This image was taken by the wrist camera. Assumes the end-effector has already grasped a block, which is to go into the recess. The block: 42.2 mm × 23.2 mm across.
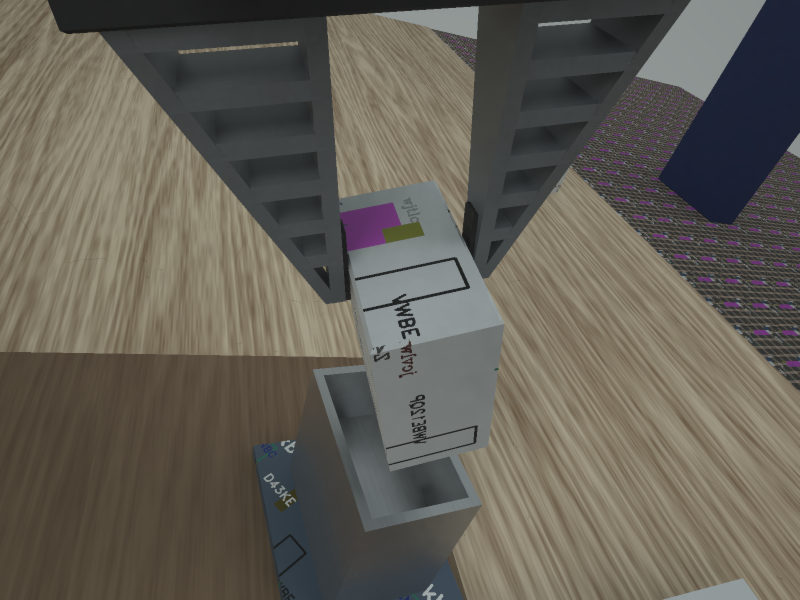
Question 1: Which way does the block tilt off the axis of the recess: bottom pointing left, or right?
Right

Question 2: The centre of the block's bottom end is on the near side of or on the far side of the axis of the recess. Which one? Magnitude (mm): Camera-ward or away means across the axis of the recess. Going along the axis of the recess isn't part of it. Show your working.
Bottom at (416, 384), recess at (391, 432)
Gap along the axis ≈ 22.4 mm
Pushed straight in, it lands at (394, 438)
Its miss has a component of 4.4 px to the near side
Scale that way ≈ 2.81 px/mm
Offset = 4.4 / 2.81 = 1.6 mm
Answer: Near side, 1.6 mm

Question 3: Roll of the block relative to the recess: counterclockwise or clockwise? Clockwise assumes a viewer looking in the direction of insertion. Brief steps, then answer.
Across its bottom, its midline runs from (374, 394) to (457, 374)
Matched to the recess, that would run from (375, 398) to (455, 371)
So it's rolled about 6° clockwise
Answer: Clockwise

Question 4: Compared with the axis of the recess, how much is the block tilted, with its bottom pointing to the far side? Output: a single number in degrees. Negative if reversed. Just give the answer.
16
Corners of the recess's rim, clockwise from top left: (323, 375), (406, 367), (469, 497), (372, 519)
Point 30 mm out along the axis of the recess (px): (421, 358)
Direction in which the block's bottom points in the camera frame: [0.06, 0.66, 0.75]
